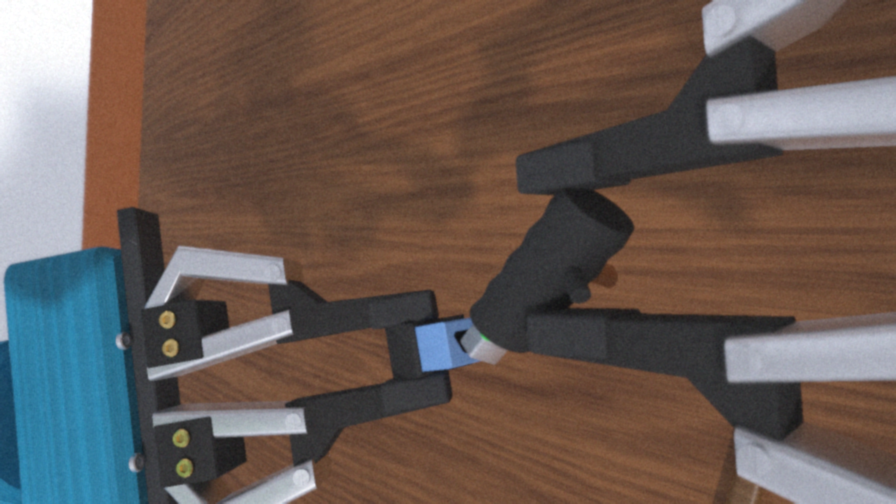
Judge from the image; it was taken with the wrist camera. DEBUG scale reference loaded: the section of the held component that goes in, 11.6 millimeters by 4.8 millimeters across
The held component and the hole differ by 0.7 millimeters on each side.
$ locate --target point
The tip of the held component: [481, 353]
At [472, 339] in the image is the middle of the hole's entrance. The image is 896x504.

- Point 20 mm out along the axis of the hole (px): [529, 331]
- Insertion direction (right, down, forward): [-0.68, 0.21, 0.71]
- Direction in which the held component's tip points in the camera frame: [-0.46, 0.71, 0.53]
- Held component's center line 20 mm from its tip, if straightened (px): [547, 345]
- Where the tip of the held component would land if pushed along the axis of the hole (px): [447, 358]
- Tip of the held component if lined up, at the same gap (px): [506, 334]
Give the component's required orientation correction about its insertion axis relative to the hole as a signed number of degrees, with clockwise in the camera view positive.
-31°
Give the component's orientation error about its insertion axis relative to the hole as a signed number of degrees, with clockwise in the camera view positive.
31°
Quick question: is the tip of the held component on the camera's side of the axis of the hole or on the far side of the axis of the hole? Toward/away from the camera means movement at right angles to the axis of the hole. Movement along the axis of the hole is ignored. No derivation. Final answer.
Camera's side
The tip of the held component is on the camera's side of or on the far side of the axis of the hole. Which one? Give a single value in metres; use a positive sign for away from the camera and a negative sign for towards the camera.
-0.0101
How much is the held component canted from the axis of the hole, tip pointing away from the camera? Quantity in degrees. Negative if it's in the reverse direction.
3
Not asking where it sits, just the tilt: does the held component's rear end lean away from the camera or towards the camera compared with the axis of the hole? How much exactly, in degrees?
3° towards
